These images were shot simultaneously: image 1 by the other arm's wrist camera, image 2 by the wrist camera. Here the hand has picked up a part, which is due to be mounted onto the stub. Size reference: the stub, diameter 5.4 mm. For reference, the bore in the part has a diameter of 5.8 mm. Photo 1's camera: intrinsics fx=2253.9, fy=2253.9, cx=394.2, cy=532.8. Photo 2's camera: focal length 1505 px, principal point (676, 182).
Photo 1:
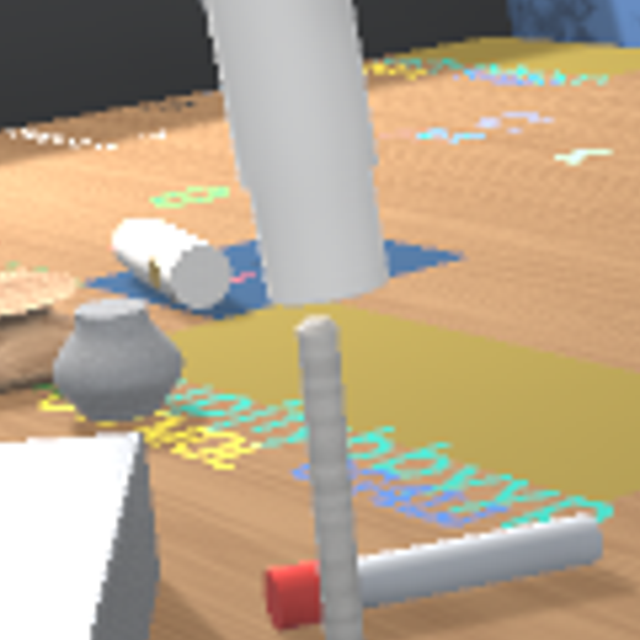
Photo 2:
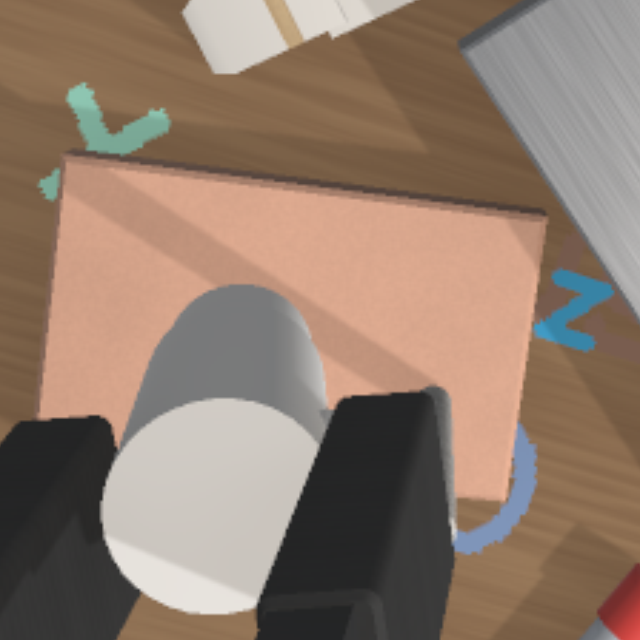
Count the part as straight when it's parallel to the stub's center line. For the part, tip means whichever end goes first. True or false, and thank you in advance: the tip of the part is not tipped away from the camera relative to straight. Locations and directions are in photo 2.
False

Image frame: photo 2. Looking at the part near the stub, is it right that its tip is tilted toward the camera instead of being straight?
No

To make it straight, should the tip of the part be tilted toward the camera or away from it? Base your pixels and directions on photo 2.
The tip should be tilted 2° toward the camera.

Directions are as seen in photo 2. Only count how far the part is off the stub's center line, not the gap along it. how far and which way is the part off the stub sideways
23.6 mm left

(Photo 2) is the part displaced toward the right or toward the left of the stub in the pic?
toward the left

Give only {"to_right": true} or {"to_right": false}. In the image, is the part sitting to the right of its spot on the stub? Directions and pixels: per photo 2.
{"to_right": false}

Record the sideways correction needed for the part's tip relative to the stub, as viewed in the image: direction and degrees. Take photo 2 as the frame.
Right, 5°

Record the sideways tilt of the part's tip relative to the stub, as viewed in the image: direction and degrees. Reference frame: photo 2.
Left, 5°

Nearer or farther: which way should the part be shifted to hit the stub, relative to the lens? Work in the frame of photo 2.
Farther
